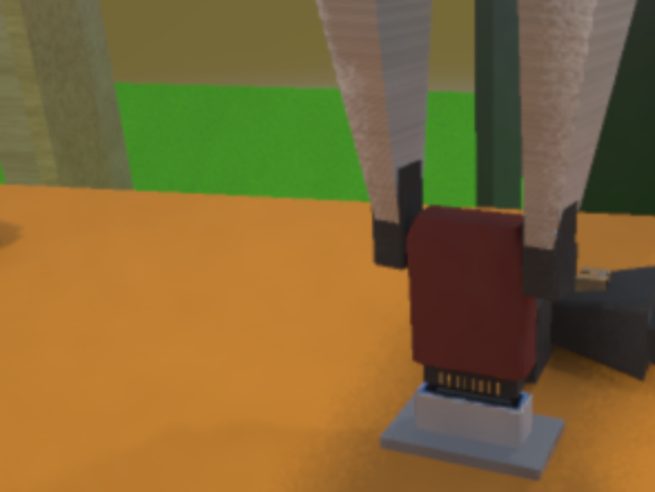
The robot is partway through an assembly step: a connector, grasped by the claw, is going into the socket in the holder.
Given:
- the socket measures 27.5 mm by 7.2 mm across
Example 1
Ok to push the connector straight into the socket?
Yes. It's lined up and straight, so guide it straight in.
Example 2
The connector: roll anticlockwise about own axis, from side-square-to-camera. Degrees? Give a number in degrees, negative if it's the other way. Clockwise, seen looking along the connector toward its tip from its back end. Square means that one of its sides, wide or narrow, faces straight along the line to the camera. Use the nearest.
-20
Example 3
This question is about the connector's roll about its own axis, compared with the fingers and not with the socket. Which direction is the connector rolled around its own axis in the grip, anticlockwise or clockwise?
Anticlockwise
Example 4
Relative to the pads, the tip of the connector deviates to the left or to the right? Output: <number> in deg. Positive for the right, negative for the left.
0
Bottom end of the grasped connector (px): (473, 384)
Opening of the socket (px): (473, 393)
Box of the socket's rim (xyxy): [422, 378, 524, 408]
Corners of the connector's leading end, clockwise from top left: (432, 371), (524, 387), (516, 399), (423, 382)
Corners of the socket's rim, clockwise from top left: (431, 378), (524, 395), (516, 408), (422, 390)
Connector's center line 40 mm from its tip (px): (472, 249)
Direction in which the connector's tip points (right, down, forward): [0.02, 0.89, 0.45]
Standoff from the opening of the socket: 2.6 mm
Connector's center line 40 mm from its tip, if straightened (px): (472, 249)
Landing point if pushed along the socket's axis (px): (473, 392)
